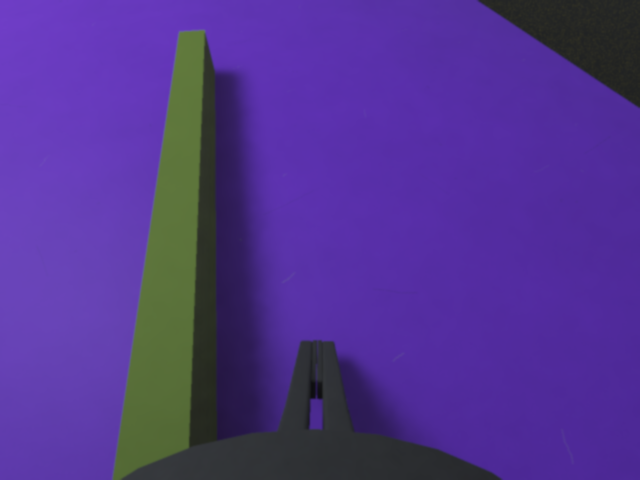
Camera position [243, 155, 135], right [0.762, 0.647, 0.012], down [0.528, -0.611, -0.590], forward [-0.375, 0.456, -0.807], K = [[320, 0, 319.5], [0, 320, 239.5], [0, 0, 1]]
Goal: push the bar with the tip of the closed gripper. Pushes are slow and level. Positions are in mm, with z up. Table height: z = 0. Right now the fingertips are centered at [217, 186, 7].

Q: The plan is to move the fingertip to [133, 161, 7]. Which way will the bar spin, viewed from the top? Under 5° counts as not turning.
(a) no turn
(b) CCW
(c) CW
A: c

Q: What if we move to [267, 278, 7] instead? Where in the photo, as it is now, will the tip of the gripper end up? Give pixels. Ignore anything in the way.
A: [527, 266]

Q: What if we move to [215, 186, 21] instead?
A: [313, 332]

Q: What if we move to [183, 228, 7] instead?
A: [319, 237]
